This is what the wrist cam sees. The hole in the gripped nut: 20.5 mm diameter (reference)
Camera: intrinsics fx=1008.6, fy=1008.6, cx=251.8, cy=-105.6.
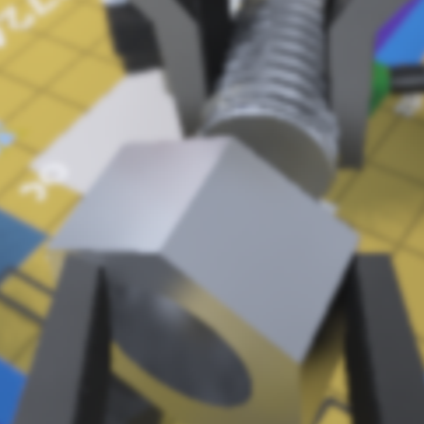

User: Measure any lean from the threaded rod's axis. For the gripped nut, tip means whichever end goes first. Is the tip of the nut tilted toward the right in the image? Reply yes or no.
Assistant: yes

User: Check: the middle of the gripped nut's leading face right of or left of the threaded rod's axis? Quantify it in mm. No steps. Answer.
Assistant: left, 0.8 mm

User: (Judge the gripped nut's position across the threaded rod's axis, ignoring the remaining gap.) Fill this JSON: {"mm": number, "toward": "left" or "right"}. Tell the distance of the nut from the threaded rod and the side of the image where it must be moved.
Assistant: {"mm": 0.8, "toward": "right"}

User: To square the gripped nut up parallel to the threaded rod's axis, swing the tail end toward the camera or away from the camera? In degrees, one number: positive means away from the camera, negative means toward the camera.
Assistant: -11

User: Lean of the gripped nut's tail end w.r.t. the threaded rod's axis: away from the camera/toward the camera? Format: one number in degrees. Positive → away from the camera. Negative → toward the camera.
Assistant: 11

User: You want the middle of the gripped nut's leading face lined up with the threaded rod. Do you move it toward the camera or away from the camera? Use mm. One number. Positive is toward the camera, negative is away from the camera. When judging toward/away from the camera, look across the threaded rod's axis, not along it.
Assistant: 2.5

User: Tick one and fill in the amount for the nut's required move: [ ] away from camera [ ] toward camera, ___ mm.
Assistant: Toward camera, 2.5 mm

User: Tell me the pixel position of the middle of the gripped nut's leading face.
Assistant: (240, 231)

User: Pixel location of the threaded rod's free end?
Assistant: (262, 166)

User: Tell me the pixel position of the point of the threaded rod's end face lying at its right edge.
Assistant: (328, 183)

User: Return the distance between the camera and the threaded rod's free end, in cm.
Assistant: 13.9 cm

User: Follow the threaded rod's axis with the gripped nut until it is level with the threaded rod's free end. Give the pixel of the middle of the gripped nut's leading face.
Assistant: (253, 178)
